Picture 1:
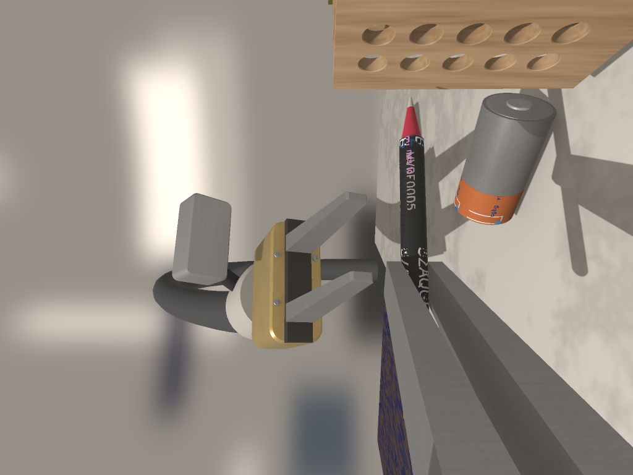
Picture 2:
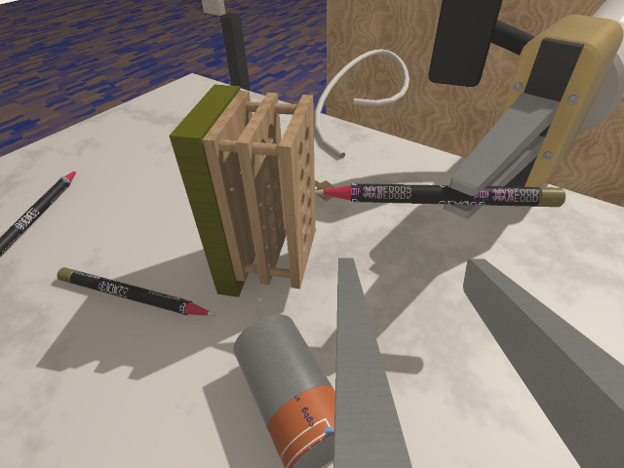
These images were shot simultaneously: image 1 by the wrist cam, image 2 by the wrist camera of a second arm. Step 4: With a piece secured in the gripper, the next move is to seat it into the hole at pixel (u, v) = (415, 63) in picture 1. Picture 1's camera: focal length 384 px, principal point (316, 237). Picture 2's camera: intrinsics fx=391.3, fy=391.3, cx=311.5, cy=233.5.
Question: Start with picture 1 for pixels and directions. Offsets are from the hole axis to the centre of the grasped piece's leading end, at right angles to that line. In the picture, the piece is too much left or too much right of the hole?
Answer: Too much left
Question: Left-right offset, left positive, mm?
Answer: 2 mm
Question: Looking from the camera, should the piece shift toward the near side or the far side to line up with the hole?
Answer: Near side
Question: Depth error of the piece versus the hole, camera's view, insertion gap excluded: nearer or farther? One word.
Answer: farther
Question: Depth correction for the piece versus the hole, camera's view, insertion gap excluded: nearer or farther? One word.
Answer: nearer
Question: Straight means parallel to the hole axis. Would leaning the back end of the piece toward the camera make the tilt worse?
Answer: Yes
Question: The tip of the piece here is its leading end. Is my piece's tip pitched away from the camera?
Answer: Yes.
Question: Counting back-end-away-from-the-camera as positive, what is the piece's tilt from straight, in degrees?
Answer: -5.2 degrees
